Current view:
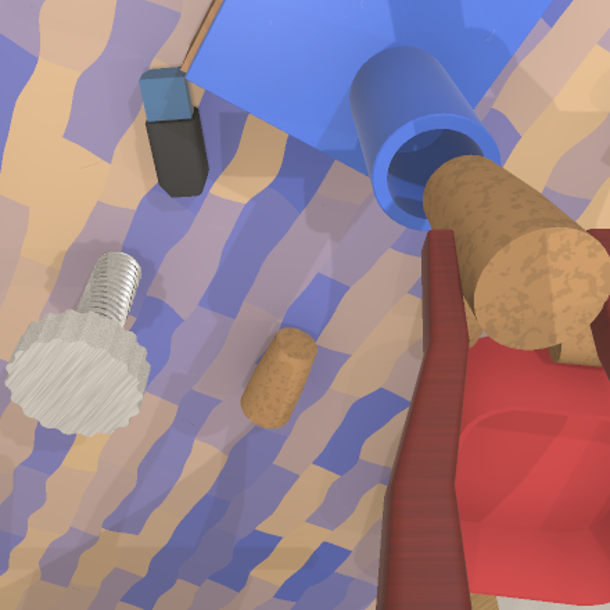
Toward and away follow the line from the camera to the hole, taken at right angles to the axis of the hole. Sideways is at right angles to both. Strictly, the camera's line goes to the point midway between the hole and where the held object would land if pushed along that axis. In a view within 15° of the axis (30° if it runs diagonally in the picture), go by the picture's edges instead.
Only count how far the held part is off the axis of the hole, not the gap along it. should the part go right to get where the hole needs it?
no

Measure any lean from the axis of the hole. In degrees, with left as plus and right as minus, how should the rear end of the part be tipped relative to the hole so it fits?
+6°

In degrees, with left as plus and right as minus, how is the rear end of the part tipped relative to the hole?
-6°

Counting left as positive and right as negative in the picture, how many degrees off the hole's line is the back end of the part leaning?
-6°
